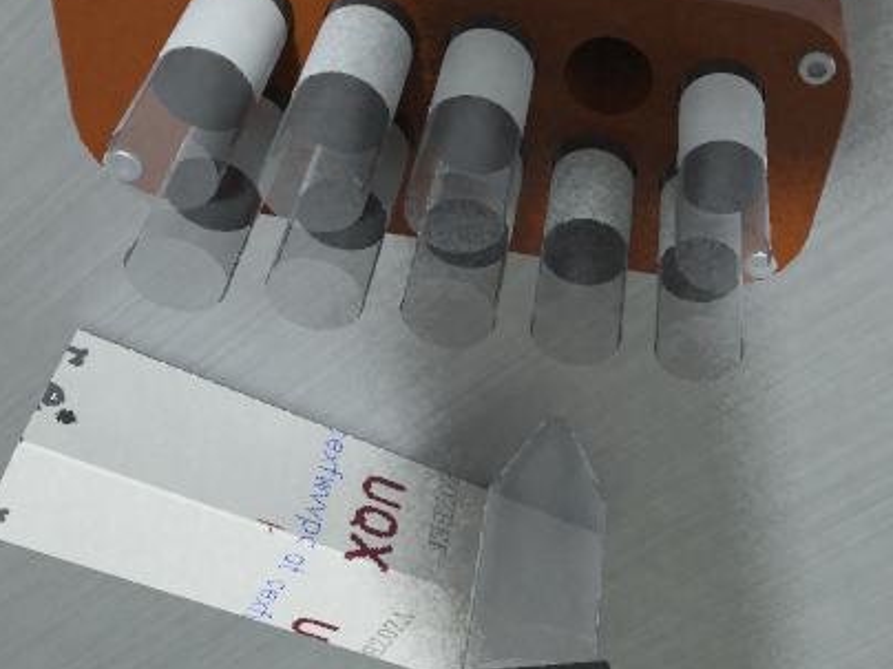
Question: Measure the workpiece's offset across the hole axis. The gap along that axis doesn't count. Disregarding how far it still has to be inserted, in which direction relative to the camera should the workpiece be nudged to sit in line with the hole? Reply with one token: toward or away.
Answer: toward

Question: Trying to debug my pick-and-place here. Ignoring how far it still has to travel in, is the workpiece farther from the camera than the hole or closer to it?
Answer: Farther

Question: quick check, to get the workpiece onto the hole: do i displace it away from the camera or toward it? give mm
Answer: toward the camera, 3.0 mm

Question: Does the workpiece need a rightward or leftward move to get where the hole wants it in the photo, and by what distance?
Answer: Rightward, 1.4 mm

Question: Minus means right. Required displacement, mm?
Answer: -1.4 mm

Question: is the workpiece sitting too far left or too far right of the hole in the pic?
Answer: too far left
